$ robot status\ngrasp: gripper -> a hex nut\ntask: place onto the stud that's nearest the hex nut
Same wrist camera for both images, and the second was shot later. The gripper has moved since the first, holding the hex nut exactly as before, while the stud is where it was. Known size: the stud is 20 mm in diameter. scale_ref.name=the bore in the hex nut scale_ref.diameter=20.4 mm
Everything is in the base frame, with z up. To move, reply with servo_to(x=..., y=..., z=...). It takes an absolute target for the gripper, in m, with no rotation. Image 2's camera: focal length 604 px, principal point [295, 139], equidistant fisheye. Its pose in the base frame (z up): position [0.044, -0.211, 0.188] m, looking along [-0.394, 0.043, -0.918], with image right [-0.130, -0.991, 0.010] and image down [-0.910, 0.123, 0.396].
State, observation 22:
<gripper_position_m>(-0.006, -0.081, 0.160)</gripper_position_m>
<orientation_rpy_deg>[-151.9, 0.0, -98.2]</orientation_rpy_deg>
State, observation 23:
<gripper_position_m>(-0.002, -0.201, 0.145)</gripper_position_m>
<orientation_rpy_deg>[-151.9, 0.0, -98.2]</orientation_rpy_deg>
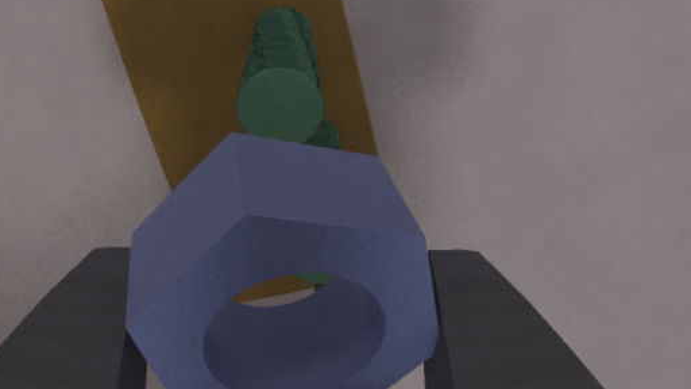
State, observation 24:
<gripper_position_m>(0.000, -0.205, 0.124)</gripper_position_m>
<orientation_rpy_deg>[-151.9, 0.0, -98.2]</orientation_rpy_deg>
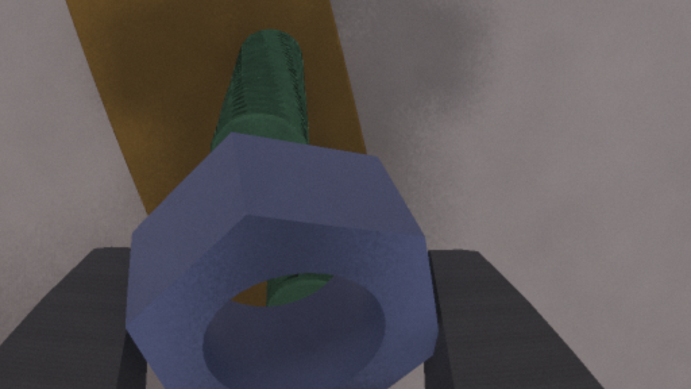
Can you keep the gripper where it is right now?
servo_to(x=0.000, y=-0.205, z=0.124)
